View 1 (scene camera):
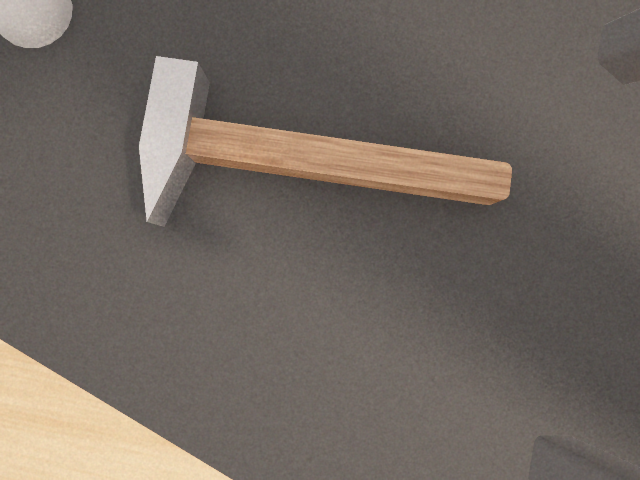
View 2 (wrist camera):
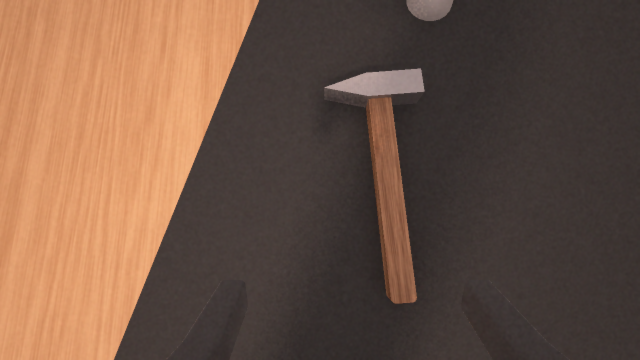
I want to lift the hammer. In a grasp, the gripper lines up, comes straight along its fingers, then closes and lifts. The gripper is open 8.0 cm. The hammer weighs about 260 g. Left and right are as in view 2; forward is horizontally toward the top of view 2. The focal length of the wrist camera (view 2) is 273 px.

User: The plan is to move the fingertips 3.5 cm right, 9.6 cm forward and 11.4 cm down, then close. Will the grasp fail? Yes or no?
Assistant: No

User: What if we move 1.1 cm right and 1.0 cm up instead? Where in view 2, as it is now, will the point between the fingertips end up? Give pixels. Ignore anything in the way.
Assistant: (389, 302)

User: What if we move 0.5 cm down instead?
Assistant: (352, 292)
